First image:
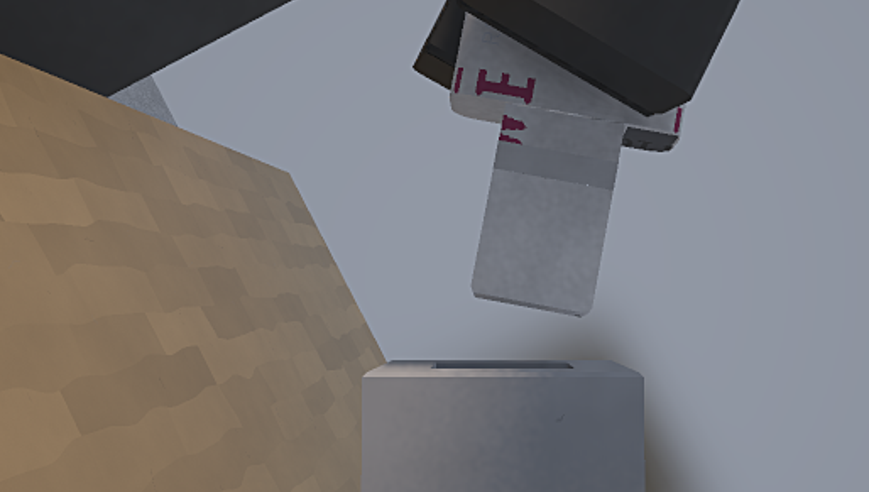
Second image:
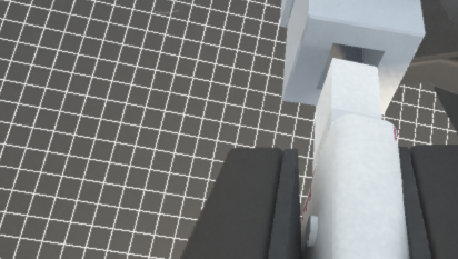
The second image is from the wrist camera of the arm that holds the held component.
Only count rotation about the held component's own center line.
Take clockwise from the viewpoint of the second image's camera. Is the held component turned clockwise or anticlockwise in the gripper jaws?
Clockwise
